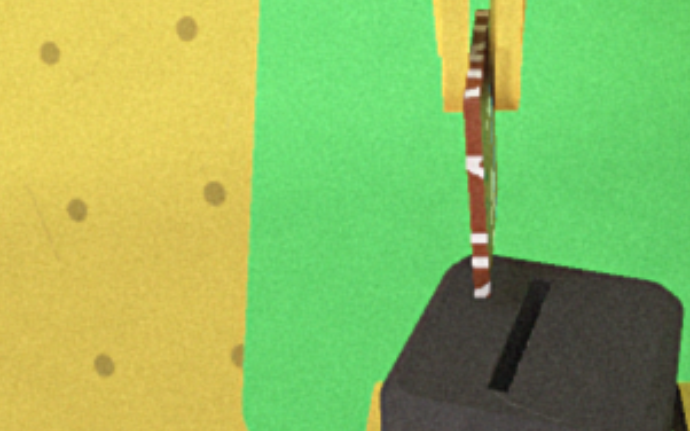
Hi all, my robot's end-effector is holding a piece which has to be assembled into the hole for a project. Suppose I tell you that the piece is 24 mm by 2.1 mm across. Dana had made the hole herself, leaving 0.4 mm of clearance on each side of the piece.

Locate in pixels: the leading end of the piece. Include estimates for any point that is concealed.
(487, 240)
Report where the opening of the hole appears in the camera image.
(521, 330)
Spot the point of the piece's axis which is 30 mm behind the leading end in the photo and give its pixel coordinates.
(478, 64)
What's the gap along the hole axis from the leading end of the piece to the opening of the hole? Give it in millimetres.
5.6 mm
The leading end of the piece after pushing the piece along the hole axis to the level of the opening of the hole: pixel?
(487, 272)
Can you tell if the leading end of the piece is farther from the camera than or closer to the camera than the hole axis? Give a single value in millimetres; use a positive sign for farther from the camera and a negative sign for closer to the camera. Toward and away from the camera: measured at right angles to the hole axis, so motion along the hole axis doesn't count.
13.5
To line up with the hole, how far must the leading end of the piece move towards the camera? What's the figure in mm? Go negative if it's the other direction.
13.5
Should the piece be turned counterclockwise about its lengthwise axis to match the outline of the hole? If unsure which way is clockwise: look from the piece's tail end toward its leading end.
no
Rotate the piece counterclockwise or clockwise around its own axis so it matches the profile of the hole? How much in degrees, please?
clockwise, 13°
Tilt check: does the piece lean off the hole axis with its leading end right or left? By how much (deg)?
right, 2°
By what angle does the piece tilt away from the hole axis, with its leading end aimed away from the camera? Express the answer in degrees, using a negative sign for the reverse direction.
7
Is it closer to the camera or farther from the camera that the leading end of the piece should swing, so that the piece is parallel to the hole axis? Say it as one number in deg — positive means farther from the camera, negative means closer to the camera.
-7
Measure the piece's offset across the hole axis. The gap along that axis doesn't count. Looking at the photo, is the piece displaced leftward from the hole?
Yes
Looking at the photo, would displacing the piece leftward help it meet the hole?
No
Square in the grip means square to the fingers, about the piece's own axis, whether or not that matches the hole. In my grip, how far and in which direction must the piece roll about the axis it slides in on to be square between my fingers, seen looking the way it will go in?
6° counterclockwise
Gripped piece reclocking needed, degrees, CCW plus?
+6°
